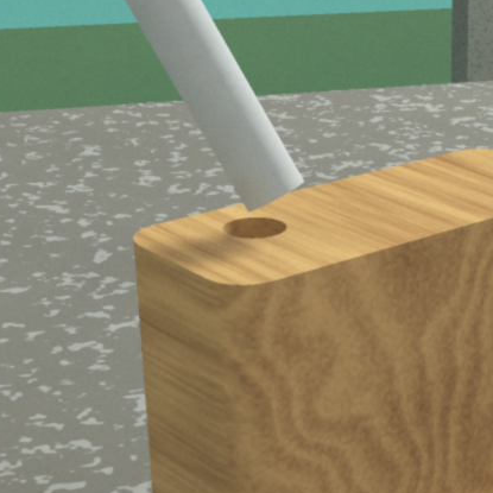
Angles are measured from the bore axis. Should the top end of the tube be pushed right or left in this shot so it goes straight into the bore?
Right.
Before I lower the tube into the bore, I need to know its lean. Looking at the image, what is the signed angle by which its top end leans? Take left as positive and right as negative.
28°
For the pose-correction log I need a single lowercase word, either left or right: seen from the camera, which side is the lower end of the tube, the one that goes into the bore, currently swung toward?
right
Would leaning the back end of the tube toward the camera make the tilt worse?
No
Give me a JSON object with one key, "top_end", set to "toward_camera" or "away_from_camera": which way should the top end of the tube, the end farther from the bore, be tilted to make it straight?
{"top_end": "toward_camera"}
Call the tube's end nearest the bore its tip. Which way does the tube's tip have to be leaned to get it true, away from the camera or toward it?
Away
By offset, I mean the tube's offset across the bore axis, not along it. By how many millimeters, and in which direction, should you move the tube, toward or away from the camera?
2.7 mm away from the camera
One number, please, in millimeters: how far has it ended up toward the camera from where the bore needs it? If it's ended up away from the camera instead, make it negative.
+2.7 mm
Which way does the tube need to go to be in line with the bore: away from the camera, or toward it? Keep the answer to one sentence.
It needs to go away from the camera.
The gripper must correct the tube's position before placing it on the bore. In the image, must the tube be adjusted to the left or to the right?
To the left
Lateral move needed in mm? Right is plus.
-3.2 mm
